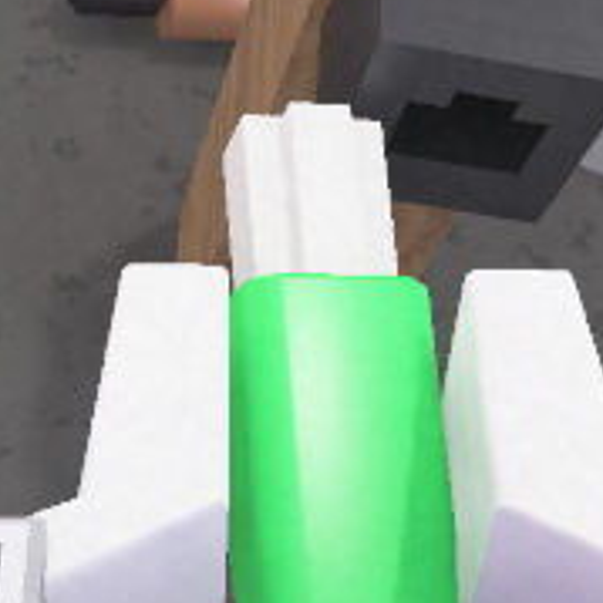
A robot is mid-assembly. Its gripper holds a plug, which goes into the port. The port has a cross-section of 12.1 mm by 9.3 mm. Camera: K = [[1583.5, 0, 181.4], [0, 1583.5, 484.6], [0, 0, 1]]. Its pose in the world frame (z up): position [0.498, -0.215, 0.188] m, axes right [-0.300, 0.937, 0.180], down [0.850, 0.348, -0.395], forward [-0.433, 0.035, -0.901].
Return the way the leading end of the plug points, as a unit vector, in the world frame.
[-0.91, -0.39, 0.12]
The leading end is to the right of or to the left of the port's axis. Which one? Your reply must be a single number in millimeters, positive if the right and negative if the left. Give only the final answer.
-13.5
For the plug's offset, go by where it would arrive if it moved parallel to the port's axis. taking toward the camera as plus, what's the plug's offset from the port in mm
+3.3 mm
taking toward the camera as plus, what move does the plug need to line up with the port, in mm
-3.3 mm
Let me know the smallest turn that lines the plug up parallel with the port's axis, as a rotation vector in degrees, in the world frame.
[2, -7, -9]
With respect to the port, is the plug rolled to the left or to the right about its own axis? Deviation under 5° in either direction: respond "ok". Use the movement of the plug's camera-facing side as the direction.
ok
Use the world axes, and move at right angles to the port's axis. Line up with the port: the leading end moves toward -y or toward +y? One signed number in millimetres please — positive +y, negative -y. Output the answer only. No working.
13.5
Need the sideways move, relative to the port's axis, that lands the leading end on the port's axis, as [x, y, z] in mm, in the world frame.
[-3.3, 13.5, 0.6]
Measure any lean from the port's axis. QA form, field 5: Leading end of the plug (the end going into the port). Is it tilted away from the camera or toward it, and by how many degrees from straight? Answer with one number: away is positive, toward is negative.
-9°
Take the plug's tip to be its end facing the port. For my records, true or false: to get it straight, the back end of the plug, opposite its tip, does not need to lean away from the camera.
True
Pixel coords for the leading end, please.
[300, 136]
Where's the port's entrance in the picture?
[464, 139]
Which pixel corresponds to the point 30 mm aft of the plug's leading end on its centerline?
[334, 485]
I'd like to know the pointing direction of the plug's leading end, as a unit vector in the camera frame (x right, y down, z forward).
[-0.07, -0.96, 0.27]
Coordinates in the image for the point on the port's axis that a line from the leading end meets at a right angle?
[464, 159]
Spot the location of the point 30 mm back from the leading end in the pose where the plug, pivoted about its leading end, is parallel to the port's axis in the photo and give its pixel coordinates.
[285, 465]
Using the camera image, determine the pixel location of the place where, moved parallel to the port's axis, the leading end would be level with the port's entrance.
[301, 115]
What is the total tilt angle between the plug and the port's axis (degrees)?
12°
